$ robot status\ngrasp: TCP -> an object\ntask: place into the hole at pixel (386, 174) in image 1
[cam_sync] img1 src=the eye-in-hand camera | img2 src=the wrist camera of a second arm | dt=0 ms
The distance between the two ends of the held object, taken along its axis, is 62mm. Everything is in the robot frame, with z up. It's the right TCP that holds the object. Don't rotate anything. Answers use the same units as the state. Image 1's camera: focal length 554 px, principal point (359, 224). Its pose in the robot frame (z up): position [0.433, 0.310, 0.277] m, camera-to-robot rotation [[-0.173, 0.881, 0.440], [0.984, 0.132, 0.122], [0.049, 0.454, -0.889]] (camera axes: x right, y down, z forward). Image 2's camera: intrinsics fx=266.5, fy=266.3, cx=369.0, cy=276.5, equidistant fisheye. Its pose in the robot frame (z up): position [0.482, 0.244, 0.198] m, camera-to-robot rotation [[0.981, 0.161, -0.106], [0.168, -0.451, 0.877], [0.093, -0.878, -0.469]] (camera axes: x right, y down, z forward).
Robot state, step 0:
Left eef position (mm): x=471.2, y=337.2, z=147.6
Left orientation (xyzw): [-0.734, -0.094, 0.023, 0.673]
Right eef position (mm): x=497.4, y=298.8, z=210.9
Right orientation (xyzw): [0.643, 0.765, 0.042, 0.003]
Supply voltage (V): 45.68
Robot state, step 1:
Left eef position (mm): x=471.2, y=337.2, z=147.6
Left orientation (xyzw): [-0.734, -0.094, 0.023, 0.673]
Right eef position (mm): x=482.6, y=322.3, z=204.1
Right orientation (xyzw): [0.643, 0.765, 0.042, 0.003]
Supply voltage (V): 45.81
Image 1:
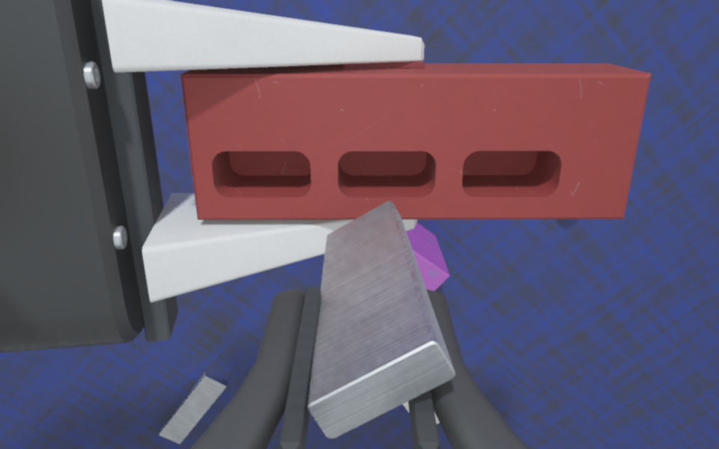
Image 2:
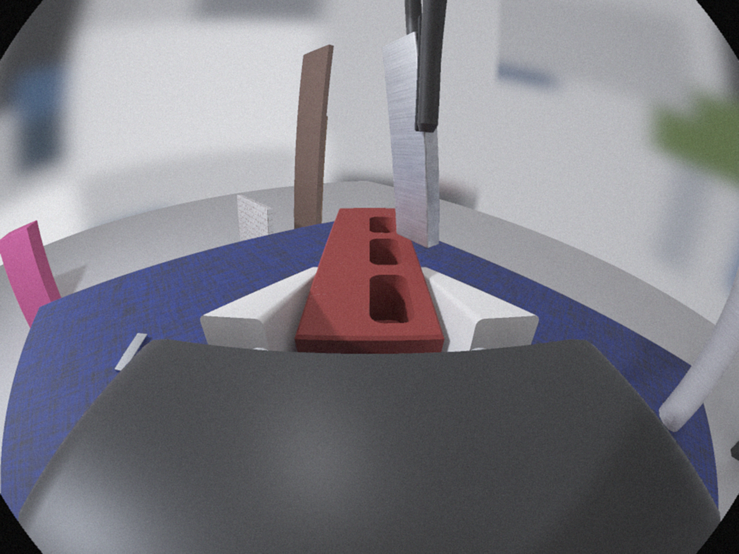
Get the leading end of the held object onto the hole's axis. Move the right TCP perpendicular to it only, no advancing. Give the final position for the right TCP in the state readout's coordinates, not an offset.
x=472.0, y=325.7, z=203.4
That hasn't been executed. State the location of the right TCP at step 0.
x=497.4, y=298.8, z=210.9
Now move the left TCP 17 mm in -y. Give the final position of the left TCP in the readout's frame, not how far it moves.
x=471.2, y=320.2, z=147.6
